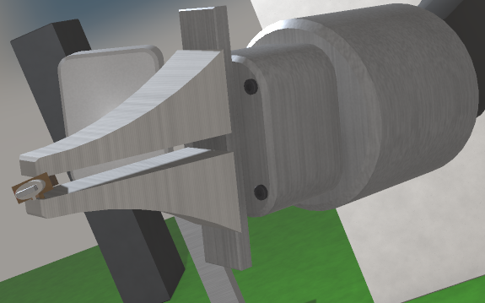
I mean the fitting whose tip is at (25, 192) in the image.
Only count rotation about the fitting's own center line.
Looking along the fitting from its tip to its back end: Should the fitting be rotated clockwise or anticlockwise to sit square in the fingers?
Clockwise
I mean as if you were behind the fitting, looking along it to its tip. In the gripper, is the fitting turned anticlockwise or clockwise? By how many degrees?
Clockwise, 16 deg
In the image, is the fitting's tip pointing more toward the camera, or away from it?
Toward
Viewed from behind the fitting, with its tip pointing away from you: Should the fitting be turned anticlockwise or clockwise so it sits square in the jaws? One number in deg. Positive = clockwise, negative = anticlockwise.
-16
